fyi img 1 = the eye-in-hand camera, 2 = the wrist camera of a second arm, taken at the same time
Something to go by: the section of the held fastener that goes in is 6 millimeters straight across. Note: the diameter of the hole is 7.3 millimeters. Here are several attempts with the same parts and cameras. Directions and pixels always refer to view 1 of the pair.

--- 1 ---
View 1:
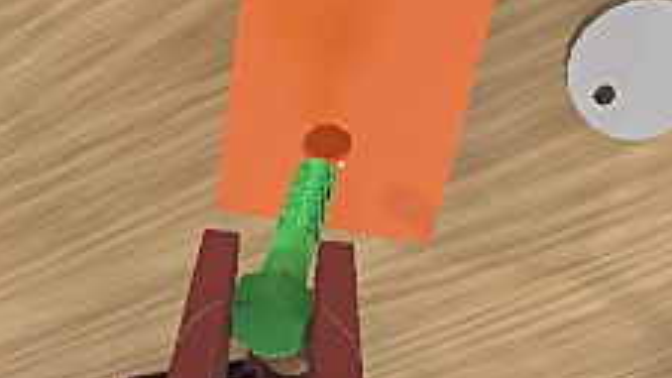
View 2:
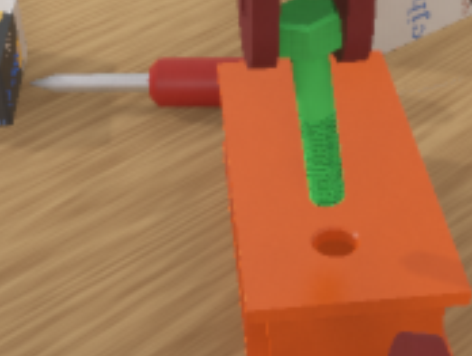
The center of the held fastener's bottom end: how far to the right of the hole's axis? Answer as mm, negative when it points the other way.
-1.3
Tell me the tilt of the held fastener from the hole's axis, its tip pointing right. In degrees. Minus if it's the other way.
+6
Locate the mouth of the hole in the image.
[328, 146]

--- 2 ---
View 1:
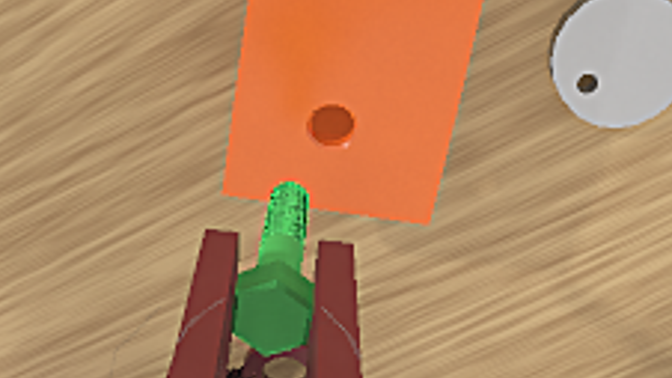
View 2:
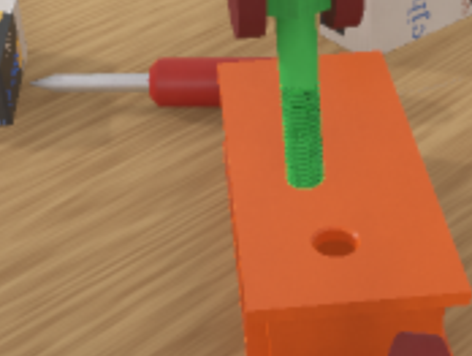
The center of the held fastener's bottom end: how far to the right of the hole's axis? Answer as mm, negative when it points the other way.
-6.1
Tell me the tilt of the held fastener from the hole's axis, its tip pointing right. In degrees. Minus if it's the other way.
+2
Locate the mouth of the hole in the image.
[332, 127]

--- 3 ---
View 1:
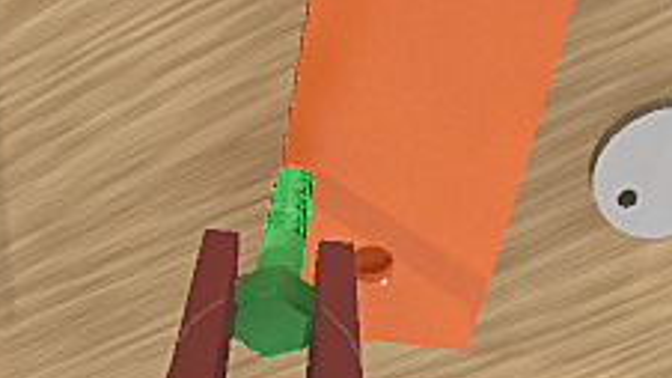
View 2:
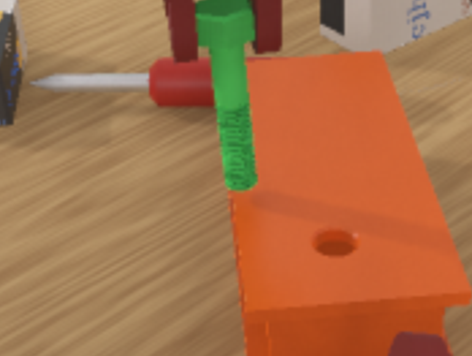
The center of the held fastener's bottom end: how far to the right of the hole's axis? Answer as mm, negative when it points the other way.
-12.1
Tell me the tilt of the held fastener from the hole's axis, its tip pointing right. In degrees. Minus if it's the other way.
+2
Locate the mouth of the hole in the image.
[371, 266]

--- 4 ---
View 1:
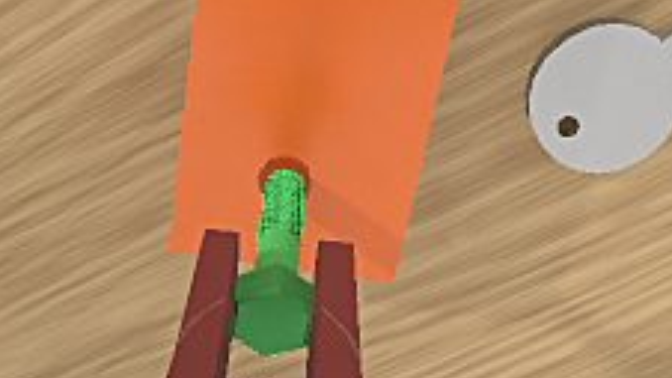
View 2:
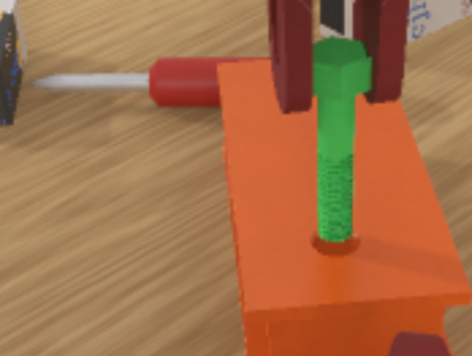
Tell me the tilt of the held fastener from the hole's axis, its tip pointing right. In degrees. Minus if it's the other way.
0
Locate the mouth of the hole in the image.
[285, 181]
